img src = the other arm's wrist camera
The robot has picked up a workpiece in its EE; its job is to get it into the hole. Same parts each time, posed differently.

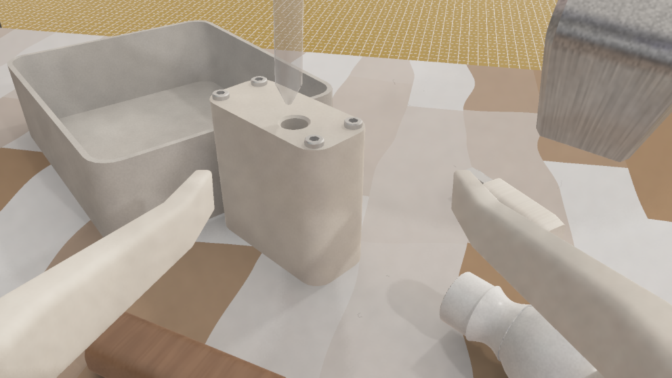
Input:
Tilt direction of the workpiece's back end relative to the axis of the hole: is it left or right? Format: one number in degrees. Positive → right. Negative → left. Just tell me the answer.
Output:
+2
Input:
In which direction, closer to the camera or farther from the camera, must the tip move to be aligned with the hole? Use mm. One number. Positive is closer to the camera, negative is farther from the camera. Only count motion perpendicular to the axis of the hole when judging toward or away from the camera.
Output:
+1.0
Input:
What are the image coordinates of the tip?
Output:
(288, 102)
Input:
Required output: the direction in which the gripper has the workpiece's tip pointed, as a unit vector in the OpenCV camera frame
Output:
[-0.06, 0.71, 0.70]
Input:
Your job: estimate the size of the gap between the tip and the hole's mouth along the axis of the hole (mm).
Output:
7.3 mm

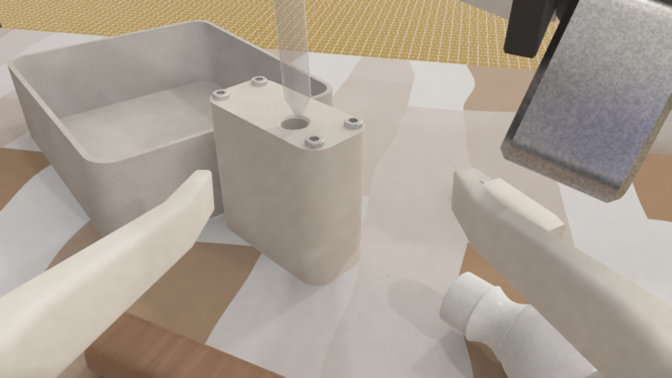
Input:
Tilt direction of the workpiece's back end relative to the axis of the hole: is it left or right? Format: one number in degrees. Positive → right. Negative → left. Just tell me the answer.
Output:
-2
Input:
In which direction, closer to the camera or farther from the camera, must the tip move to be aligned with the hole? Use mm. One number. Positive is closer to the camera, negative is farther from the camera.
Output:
-0.8
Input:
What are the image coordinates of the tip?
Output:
(299, 115)
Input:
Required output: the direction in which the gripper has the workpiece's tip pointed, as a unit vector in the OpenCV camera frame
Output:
[0.03, 0.72, 0.69]
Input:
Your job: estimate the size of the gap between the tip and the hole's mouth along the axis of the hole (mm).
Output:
2.9 mm

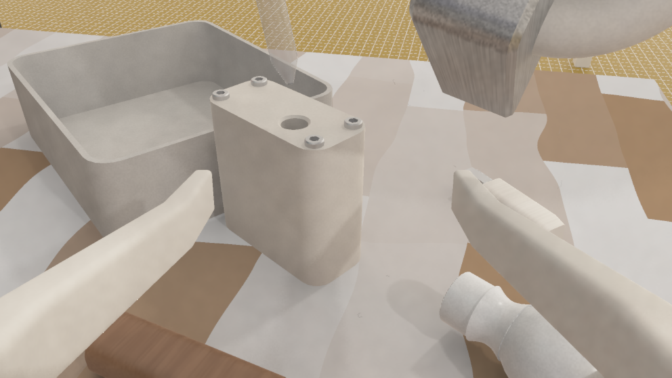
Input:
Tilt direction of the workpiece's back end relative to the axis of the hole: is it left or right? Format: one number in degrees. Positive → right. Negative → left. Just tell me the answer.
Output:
-11
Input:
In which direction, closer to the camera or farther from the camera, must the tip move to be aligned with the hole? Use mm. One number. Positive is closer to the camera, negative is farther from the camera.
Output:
+1.3
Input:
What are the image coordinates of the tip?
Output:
(290, 83)
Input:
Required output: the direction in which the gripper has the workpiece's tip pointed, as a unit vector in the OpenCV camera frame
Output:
[0.19, 0.89, 0.41]
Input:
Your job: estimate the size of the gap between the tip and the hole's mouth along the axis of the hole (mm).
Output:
14.5 mm

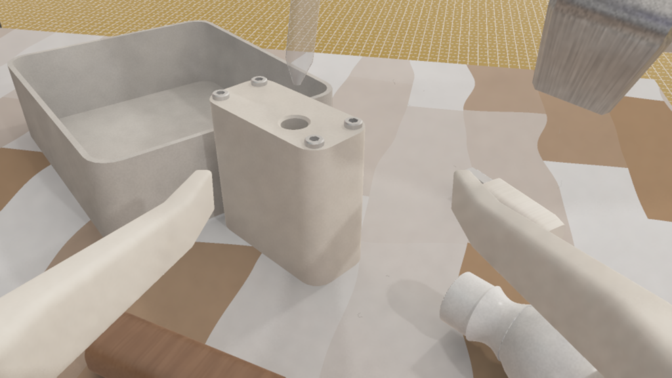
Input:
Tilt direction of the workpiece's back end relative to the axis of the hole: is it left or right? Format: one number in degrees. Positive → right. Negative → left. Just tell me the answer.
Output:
+8
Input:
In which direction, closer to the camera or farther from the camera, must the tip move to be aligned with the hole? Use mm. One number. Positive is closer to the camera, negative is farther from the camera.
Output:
-2.1
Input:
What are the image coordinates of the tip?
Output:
(296, 84)
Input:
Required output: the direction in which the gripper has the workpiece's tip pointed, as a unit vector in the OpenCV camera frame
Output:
[-0.13, 0.89, 0.43]
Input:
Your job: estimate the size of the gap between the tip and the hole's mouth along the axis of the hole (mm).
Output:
15.7 mm

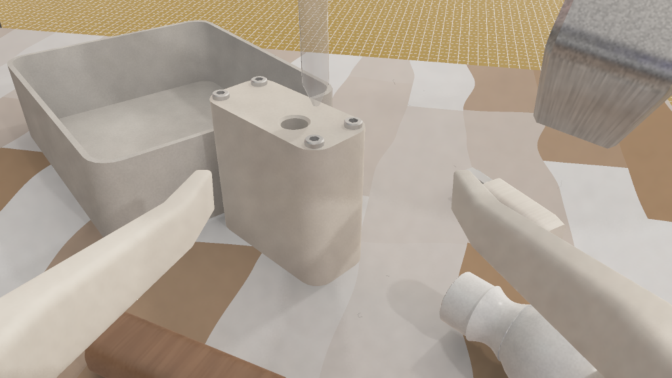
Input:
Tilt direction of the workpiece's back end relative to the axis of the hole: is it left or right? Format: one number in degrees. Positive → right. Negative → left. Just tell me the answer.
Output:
-1
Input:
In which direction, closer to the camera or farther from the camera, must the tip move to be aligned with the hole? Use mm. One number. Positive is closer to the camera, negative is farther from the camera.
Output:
-1.1
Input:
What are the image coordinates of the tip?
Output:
(316, 104)
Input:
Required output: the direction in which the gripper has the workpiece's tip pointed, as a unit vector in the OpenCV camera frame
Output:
[0.01, 0.82, 0.58]
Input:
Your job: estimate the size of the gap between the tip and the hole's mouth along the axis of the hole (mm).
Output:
7.2 mm

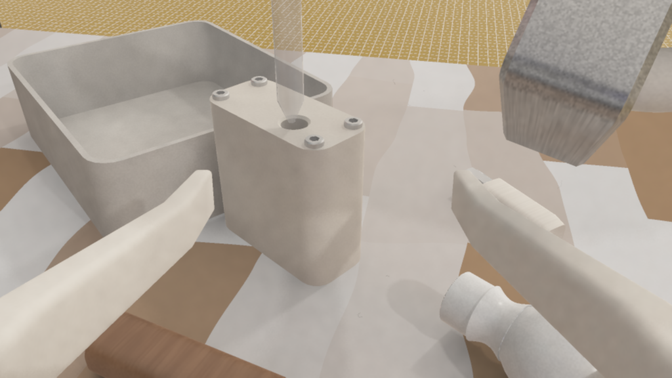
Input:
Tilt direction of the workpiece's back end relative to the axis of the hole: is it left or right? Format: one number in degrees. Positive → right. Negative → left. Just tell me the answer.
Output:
0
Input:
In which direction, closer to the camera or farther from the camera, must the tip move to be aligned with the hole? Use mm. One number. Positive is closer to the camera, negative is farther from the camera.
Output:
-3.9
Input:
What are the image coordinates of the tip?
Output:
(291, 121)
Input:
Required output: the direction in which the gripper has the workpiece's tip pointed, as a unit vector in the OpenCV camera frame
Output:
[0.00, 0.83, 0.55]
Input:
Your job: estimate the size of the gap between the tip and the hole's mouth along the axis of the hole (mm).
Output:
2.2 mm

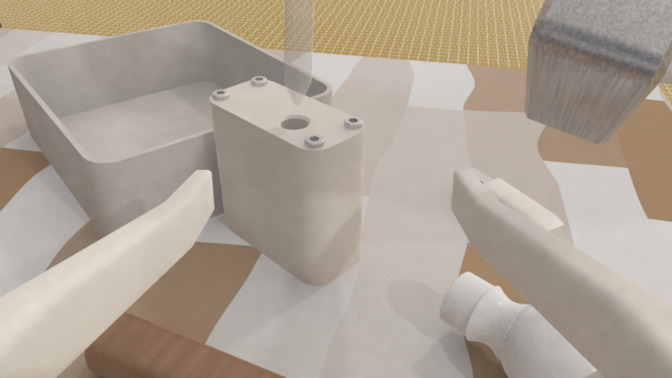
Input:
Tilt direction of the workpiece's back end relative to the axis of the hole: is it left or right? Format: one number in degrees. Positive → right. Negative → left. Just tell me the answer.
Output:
+3
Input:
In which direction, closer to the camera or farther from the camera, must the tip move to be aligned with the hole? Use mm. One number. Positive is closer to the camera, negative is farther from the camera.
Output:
-0.9
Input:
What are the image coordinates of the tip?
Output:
(297, 103)
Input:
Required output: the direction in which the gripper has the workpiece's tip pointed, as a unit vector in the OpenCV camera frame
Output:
[-0.06, 0.83, 0.55]
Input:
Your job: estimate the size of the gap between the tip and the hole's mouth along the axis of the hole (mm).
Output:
7.8 mm

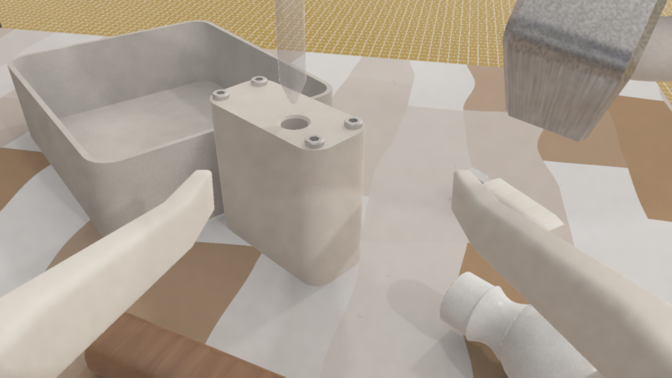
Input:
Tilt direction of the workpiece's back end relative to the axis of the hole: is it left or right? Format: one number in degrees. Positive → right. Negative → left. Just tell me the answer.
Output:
0
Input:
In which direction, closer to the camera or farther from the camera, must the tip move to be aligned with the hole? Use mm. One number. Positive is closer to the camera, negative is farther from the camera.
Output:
0.0
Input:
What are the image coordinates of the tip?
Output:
(293, 102)
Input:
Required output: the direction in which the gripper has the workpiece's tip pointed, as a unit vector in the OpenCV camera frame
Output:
[0.00, 0.83, 0.55]
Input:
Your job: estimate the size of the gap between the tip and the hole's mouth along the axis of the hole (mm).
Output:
7.8 mm
